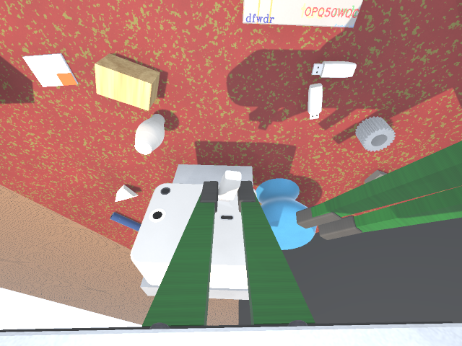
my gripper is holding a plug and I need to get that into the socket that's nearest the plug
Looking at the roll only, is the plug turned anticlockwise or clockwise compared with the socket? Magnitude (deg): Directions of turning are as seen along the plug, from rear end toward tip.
Anticlockwise, 3°

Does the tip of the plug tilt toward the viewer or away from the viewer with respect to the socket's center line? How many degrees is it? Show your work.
Tip at (223, 199)
30 mm back along its center line: (233, 176)
If it were straight, that would be at (223, 167)
The difference has a component of 7.7 px toward the viewer
At about 1.23 px/mm, that's 7.7 / 1.23 = 6.3 mm
Its rear end leans asin(6.3 / 30) = 12° that way, so its tip points away from the viewer
So: Away, 12°

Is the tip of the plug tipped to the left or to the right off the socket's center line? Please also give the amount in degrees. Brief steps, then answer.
Tip at (223, 199)
30 mm back along its center line: (233, 176)
If it were straight, that would be at (223, 167)
The difference has a component of 9.7 px to the right
At about 1.77 px/mm, that's 9.7 / 1.77 = 5.5 mm
Its rear end leans asin(5.5 / 30) = 11° that way, so its tip points to the left
So: Left, 11°

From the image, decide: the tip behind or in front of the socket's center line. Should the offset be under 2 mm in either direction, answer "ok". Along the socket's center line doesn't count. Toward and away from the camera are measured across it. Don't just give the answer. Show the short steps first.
Tip at (223, 199), socket at (226, 217)
Gap along the axis ≈ 16.1 mm
Pushed straight in, it lands at (224, 213)
Its miss has a component of 3.7 px away from the viewer
Scale that way ≈ 1.17 px/mm
Offset = 3.7 / 1.17 = 3.2 mm
So: Behind

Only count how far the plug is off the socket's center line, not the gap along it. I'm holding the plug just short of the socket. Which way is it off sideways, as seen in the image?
Left.

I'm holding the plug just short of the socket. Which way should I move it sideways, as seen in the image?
Right.

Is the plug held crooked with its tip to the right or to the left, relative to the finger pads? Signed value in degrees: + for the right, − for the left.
-11

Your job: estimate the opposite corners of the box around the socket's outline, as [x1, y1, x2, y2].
[220, 215, 232, 219]

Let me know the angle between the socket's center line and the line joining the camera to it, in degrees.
34°

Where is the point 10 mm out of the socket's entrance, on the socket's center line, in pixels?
(226, 209)

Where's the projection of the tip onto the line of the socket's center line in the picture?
(226, 203)
